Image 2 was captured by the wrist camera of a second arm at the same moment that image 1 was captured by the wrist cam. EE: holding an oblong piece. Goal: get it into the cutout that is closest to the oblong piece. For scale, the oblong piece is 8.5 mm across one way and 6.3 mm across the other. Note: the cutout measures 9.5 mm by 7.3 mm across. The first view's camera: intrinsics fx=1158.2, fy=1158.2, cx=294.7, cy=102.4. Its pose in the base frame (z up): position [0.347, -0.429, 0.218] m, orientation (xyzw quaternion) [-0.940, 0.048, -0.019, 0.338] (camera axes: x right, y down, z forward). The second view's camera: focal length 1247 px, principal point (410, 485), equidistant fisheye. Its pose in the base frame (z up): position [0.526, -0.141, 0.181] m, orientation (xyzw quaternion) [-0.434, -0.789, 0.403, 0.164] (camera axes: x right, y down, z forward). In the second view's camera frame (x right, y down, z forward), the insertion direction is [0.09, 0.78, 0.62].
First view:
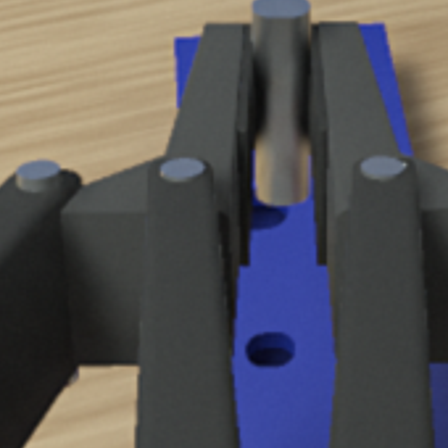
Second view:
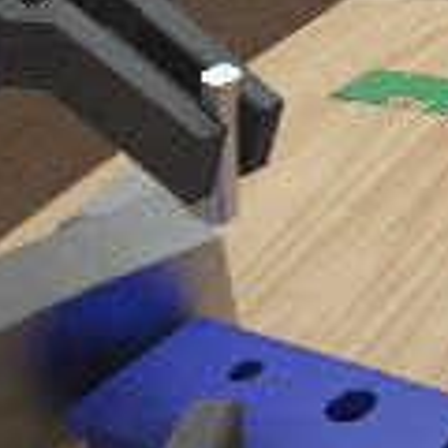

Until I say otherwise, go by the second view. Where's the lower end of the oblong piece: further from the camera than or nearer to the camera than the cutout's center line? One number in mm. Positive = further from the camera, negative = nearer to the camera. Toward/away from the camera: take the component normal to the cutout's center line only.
-5
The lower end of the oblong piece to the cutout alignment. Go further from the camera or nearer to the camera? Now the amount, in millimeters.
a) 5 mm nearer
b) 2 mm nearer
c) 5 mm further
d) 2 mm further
c
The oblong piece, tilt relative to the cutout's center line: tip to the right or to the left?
left
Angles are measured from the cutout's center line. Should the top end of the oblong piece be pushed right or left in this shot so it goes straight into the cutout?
Left.
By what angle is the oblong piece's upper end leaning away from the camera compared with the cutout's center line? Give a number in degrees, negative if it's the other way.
-10.9
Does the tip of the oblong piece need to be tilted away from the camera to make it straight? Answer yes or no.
no
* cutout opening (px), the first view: (270, 349)
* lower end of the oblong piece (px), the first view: (283, 191)
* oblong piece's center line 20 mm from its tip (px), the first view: (281, 90)
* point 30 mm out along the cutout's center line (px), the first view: (268, 264)
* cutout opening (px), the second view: (246, 370)
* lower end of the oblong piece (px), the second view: (220, 215)
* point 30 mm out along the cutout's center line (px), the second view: (224, 261)
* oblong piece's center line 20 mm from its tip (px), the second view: (220, 137)
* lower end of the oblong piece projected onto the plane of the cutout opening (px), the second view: (252, 381)
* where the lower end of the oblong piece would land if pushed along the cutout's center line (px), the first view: (284, 326)
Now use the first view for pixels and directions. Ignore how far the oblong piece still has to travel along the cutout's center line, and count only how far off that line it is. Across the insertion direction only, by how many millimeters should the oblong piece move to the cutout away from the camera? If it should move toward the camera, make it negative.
-5 mm
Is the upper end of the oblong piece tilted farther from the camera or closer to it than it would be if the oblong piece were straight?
farther
